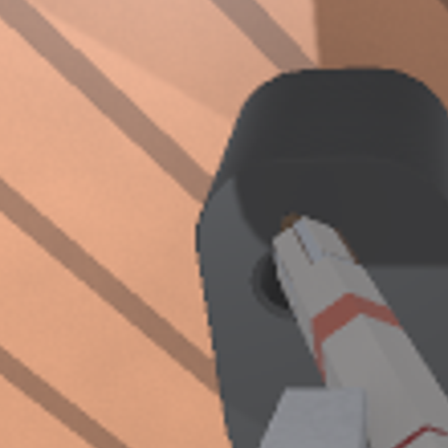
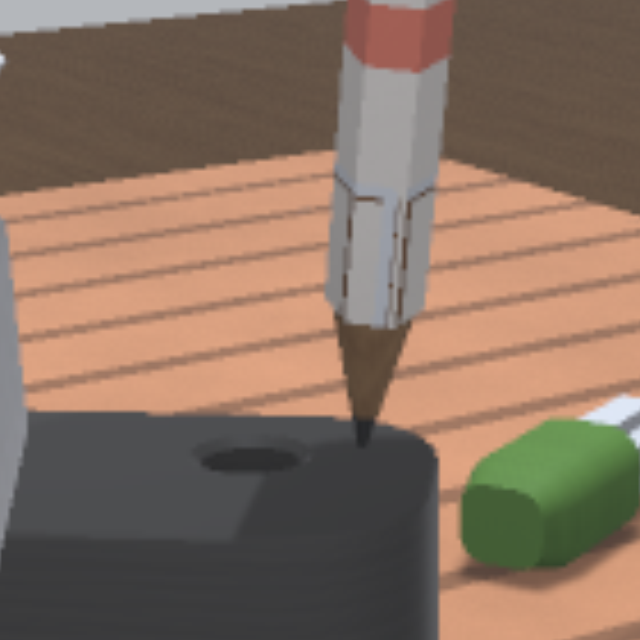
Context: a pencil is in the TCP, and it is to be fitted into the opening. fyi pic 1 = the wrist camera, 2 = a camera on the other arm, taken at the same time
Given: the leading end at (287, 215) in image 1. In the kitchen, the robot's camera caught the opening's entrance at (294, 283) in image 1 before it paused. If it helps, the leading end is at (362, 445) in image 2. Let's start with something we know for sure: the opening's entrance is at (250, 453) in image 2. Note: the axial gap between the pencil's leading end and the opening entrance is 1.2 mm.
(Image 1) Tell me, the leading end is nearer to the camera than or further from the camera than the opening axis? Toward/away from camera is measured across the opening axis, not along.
nearer

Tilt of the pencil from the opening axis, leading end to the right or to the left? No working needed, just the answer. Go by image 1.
left

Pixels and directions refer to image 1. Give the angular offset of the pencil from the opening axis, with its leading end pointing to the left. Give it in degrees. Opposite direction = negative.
13

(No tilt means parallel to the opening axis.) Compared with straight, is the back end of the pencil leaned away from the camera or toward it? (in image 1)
Toward the camera

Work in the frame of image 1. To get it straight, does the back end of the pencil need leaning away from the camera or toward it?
Away from the camera
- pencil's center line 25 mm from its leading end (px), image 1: (323, 281)
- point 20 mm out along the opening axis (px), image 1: (278, 362)
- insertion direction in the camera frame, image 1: [-0.02, -0.55, 0.83]
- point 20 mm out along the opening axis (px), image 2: (246, 243)
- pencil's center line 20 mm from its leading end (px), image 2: (378, 257)
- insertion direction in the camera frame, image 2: [0.00, 0.97, 0.24]
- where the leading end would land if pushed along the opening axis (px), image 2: (362, 457)
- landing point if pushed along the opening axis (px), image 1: (288, 211)
